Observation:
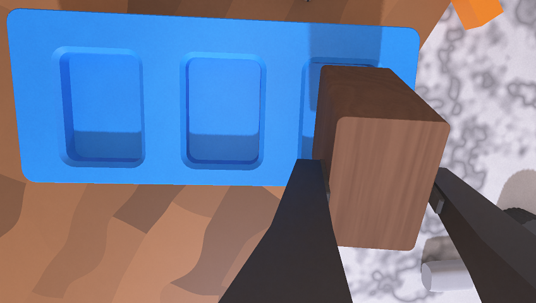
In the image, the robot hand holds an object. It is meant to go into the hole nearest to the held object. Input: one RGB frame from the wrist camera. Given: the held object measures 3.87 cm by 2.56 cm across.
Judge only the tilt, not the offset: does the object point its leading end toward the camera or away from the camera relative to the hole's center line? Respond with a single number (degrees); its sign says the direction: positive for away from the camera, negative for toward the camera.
1
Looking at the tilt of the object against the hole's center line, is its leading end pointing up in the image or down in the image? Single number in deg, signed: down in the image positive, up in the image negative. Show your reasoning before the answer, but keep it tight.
Leading end at (349, 116)
50 mm back along its center line: (379, 190)
If it were straight, that would be at (410, 137)
The difference has a component of 60.8 px down in the image
At about 4.08 px/mm, that's 60.8 / 4.08 = 14.9 mm
Its rear end leans asin(14.9 / 50) = 17° that way, so its leading end points up in the image
So: -17
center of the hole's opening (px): (340, 116)
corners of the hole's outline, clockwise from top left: (307, 61), (380, 64), (371, 168), (301, 166)
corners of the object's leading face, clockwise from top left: (321, 64), (393, 68), (373, 162), (311, 158)
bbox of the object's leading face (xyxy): [311, 64, 393, 162]
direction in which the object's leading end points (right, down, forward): [0.06, -0.45, 0.89]
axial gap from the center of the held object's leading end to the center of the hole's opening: 9.7 mm
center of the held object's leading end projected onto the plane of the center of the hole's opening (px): (342, 114)
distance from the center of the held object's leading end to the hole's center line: 1.3 mm
